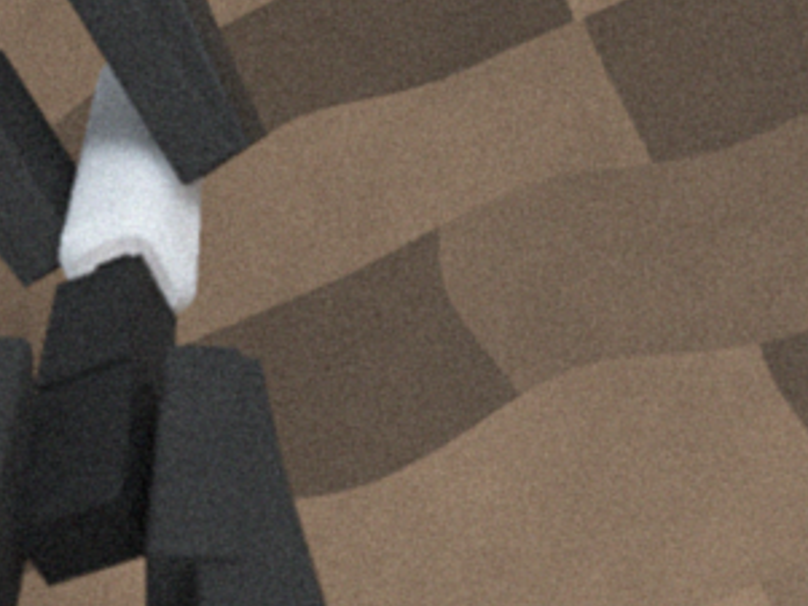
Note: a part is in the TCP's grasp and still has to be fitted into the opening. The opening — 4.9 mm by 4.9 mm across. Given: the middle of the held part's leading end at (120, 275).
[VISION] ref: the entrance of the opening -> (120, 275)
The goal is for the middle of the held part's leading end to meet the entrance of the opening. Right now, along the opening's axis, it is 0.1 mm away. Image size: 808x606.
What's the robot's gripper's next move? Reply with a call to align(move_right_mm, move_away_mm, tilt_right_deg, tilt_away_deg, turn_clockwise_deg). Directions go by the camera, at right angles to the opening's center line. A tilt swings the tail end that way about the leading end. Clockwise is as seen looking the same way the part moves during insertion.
align(0.0, 0.0, 0, 0, 0)
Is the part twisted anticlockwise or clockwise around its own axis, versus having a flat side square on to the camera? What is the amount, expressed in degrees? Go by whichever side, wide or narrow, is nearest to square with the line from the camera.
Anticlockwise, 34°
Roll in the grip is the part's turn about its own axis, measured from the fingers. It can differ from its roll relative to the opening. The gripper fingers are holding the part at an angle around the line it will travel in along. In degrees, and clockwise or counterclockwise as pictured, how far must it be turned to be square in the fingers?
26 degrees, clockwise
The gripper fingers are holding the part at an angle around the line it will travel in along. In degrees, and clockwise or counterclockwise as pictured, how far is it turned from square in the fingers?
26 degrees, counterclockwise
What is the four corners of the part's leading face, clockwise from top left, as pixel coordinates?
(96, 267), (128, 255), (144, 283), (113, 295)
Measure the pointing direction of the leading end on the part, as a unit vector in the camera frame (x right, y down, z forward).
[0.01, -0.62, 0.78]
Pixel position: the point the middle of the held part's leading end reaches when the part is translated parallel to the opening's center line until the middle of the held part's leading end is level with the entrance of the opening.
(120, 275)
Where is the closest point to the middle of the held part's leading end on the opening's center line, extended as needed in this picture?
(120, 276)
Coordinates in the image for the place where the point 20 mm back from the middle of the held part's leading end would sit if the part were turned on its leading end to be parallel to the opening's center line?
(107, 370)
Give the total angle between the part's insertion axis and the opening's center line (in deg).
0°
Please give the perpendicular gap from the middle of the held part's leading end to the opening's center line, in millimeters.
0 mm
